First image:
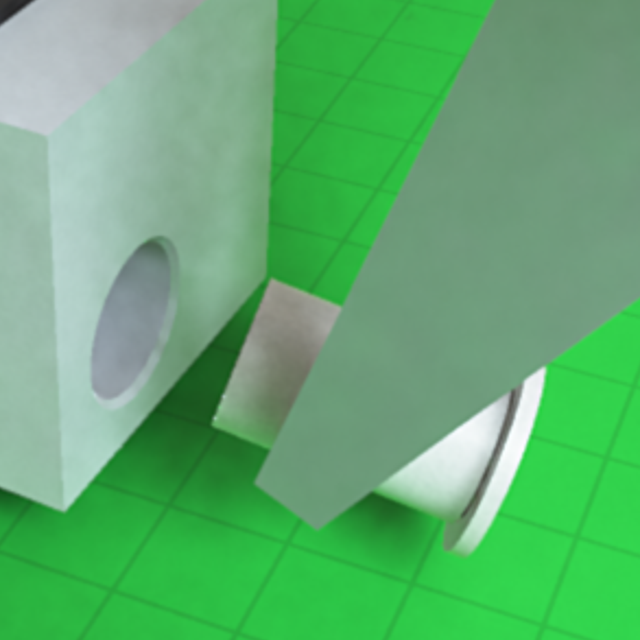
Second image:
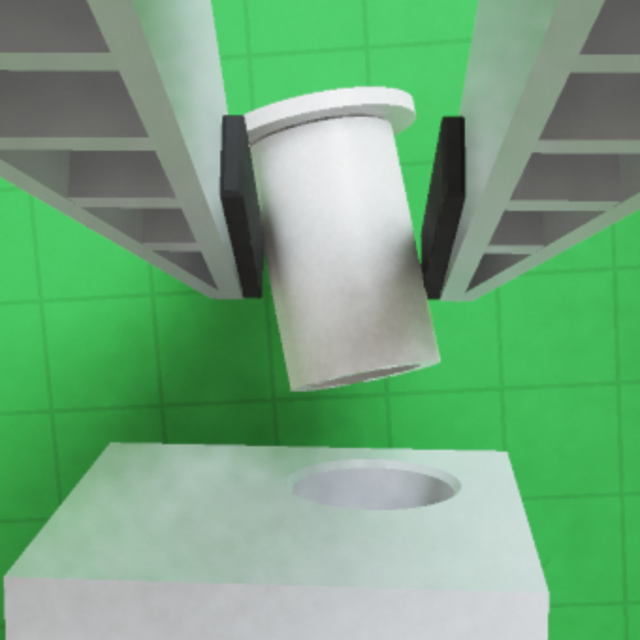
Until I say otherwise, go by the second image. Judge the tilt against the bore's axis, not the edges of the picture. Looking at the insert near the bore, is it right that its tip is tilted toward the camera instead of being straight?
Yes
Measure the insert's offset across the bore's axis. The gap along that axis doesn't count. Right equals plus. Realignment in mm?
1 mm
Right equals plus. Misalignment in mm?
-1 mm
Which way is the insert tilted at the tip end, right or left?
Right
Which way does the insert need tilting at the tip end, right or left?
Left
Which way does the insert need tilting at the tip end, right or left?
Left
